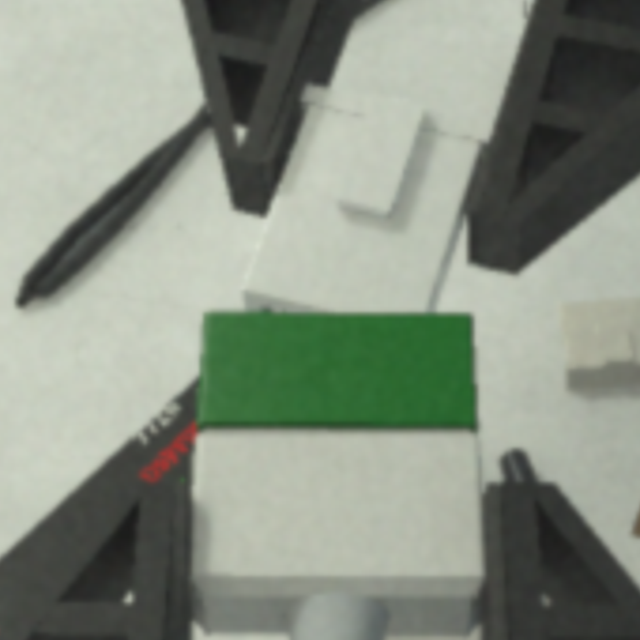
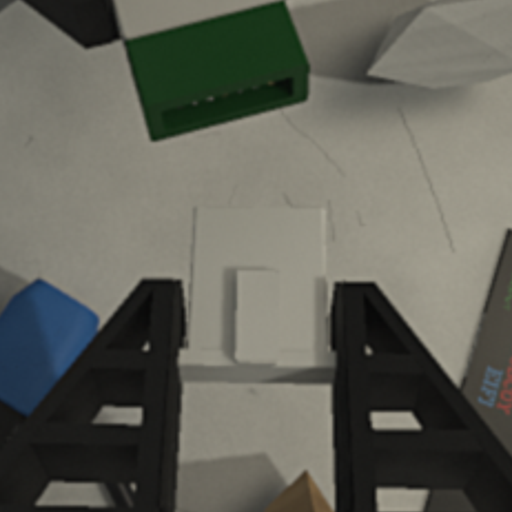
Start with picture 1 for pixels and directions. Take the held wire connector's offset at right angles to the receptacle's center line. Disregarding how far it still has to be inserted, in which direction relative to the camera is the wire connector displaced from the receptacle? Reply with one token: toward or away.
away
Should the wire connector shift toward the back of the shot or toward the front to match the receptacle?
Toward the front
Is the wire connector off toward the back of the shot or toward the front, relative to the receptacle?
Toward the back
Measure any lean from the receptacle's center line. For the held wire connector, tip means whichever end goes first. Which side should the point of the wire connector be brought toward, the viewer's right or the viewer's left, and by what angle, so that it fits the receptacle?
The viewer's right, 17°
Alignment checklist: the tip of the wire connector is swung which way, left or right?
left
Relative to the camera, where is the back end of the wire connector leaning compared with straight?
Toward the camera
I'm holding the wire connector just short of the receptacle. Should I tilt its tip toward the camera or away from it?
Toward the camera.
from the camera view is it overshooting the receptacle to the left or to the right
to the left
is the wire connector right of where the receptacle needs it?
no
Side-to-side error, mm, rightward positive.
-1 mm
